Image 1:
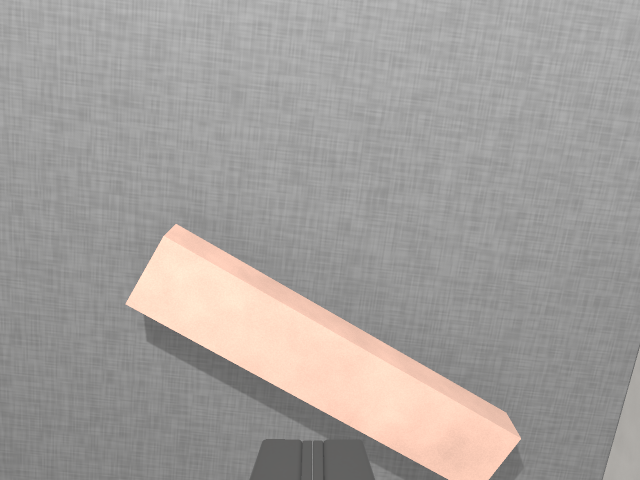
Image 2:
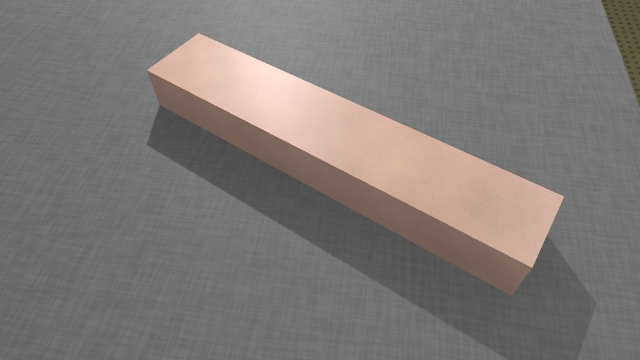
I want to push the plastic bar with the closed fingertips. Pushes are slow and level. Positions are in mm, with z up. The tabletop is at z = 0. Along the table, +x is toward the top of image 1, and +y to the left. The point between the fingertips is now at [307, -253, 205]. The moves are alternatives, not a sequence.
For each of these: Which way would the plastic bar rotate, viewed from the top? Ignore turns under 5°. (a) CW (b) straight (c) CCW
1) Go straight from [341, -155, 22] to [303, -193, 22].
b
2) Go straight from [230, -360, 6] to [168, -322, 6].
a
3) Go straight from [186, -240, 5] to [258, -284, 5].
c
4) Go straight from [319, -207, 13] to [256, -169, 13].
c
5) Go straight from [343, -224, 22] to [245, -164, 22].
c
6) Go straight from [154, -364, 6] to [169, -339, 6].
b
